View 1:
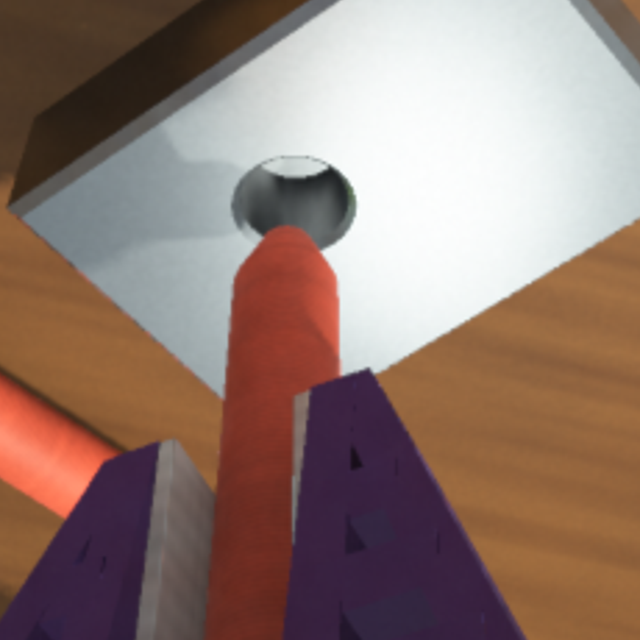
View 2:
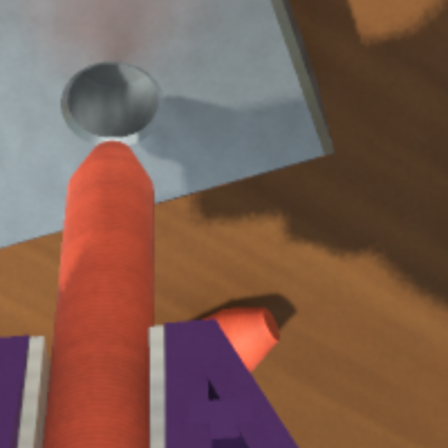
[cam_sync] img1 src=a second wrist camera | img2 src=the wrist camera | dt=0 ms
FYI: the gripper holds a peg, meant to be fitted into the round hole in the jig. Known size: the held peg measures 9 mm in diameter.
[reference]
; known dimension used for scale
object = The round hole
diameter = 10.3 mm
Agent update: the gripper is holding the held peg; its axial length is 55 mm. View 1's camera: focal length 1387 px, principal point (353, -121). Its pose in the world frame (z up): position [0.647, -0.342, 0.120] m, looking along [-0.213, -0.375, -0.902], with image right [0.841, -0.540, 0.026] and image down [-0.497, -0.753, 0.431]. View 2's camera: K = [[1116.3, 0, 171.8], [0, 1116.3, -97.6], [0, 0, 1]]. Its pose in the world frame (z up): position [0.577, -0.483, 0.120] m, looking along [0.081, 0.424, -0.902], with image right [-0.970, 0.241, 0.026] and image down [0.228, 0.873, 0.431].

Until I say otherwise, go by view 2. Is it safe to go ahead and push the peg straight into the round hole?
Not yet. Shift the peg 1.5 mm to the near side. Then push it straight in.
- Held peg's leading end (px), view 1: (286, 247)
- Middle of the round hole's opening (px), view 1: (294, 206)
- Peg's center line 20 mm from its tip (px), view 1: (281, 418)
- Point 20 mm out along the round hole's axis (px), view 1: (291, 366)
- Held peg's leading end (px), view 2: (112, 157)
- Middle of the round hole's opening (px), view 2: (112, 105)
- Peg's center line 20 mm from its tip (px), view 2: (105, 301)
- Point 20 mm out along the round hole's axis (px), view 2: (108, 228)
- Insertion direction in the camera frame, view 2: [-0.03, -0.43, 0.90]
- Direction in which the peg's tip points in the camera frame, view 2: [-0.02, -0.46, 0.89]
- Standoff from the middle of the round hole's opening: 7.4 mm
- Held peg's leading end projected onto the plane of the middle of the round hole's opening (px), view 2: (113, 116)
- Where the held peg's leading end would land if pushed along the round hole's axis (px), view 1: (288, 194)

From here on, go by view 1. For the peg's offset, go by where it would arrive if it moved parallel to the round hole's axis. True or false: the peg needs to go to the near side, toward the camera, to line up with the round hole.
False

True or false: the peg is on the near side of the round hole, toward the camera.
True
